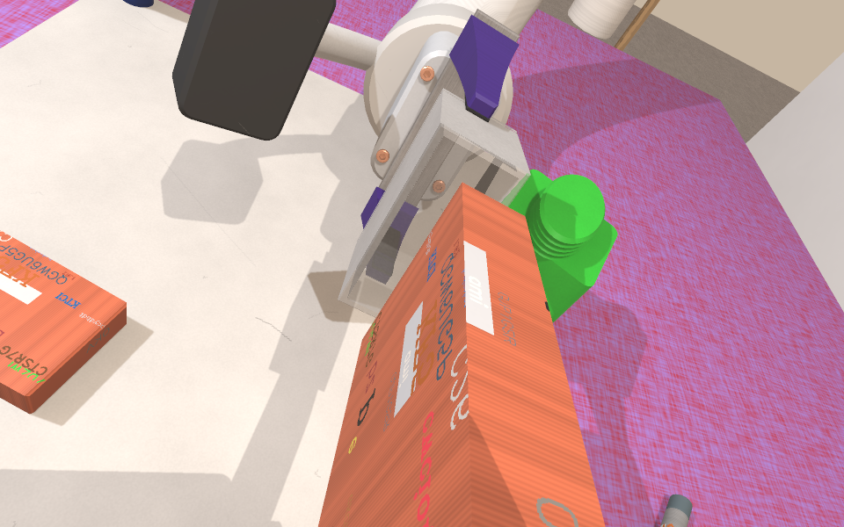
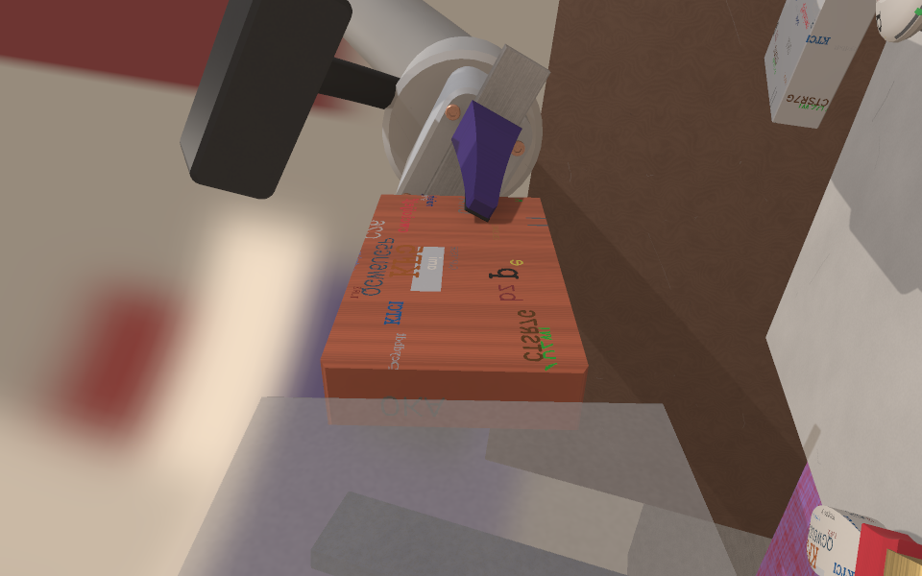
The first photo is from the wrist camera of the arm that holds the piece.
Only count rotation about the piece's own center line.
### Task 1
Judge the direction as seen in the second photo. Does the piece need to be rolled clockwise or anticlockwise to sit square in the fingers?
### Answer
clockwise

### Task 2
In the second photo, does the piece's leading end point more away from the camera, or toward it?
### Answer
toward

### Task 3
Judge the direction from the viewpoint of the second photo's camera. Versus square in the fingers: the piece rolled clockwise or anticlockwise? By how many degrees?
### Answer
28° anticlockwise

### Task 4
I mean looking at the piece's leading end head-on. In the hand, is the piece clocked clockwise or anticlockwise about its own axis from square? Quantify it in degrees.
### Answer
28° anticlockwise

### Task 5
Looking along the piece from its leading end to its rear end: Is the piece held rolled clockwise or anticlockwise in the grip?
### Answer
anticlockwise

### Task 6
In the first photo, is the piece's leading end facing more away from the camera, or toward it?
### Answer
away
